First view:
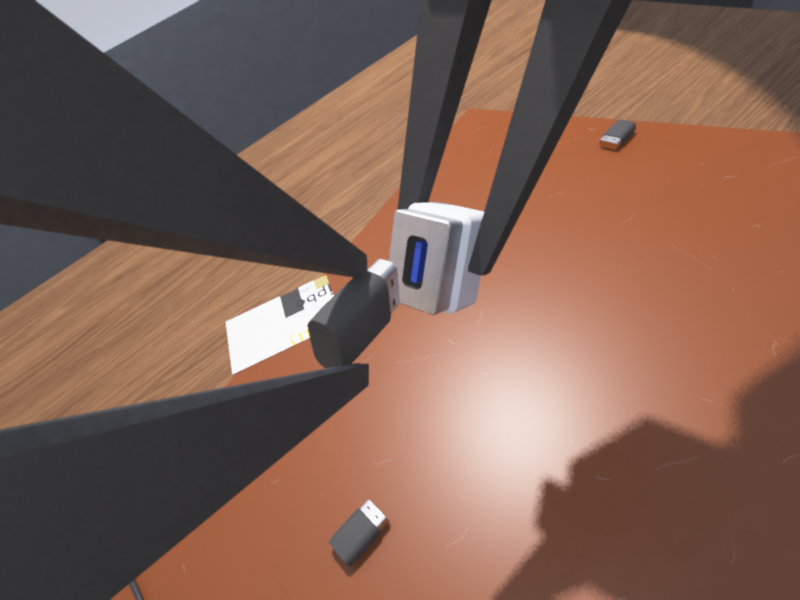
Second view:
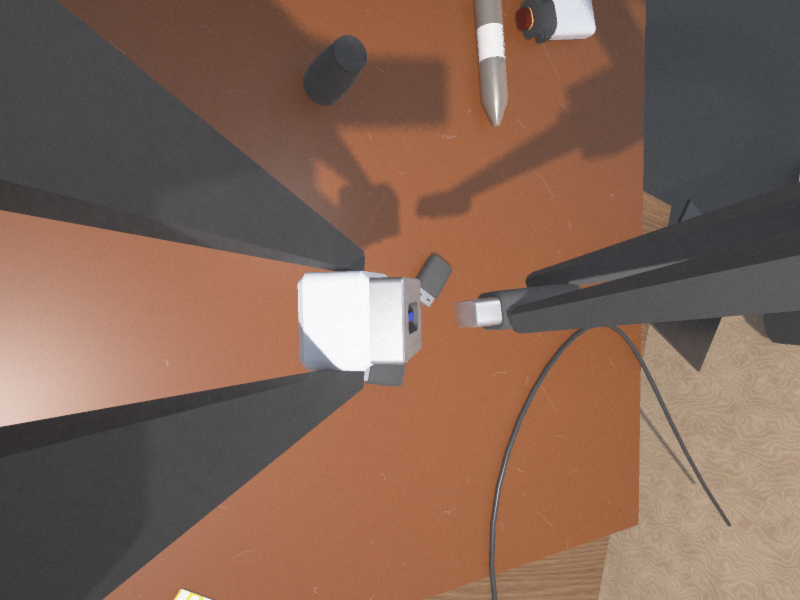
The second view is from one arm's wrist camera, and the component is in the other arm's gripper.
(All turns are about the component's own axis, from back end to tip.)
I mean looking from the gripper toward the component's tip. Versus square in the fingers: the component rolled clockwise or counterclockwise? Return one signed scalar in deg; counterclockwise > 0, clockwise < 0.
-23.6

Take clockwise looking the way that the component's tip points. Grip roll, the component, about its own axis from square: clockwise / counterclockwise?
clockwise
